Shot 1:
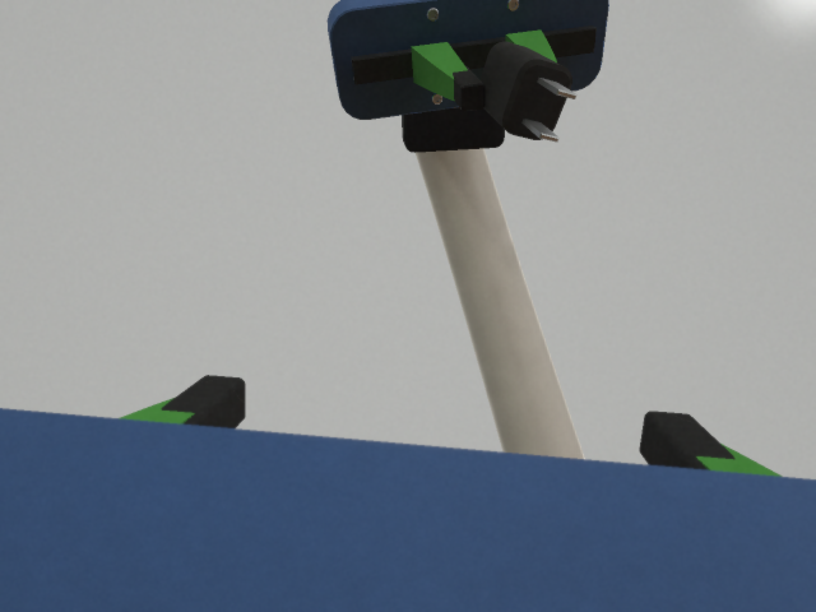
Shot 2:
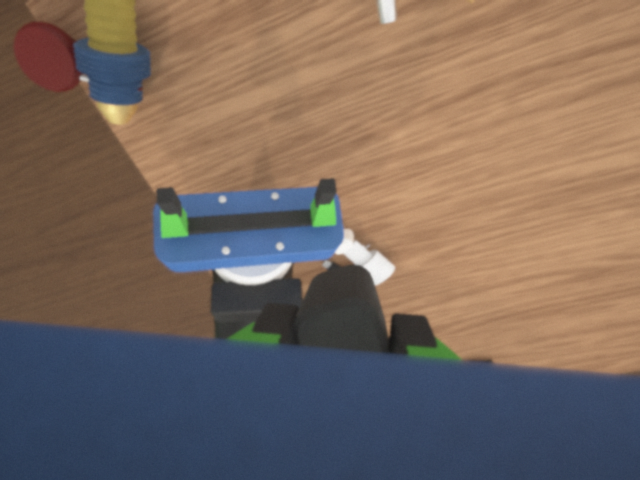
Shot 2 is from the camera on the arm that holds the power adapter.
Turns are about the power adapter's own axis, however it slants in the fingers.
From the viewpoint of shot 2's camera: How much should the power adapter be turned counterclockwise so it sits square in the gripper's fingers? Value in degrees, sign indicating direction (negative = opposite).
-20.6
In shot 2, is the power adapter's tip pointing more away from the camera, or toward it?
away
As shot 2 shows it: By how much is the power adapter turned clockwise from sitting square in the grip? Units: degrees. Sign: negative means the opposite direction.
-20.6
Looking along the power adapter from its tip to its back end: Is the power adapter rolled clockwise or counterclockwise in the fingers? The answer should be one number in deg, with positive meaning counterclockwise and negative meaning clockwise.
-20.6
